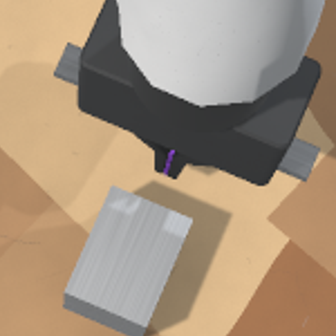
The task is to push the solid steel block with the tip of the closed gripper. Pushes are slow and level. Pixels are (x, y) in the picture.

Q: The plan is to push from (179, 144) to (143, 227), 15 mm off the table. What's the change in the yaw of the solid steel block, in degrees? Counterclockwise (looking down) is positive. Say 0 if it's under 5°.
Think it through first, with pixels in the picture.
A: In the picture, it goes mostly down.
The center of mass is at (126, 264).
The push's line passes through the center of mass.
Pushing down, through the center of mass, slides it with almost no turn.
Answer: 0
